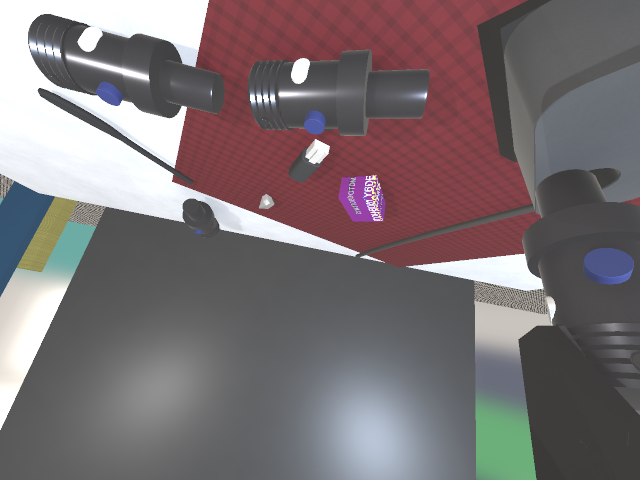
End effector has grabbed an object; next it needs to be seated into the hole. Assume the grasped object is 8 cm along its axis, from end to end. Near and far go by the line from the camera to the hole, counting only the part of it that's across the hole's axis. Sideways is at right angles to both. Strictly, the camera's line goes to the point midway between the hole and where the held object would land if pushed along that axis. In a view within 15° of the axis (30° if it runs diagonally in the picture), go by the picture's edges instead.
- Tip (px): [563, 186]
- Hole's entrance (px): [582, 185]
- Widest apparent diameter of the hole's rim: 72 px
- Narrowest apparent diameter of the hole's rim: 22 px
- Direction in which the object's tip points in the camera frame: [0.23, -0.82, 0.53]
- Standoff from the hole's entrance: 3 mm
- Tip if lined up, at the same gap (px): [585, 191]
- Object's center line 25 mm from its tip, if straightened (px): [585, 239]
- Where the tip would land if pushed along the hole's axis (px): [560, 179]
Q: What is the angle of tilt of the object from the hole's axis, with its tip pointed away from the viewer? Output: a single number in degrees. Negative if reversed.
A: +14
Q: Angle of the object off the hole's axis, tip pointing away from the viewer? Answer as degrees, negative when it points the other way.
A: +14
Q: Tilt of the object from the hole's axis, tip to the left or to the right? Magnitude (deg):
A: Right, 1 degree
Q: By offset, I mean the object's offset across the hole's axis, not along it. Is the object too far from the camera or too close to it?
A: Too close to the camera, by 11 mm.
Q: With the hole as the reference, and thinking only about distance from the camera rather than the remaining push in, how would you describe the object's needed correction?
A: Further from the camera
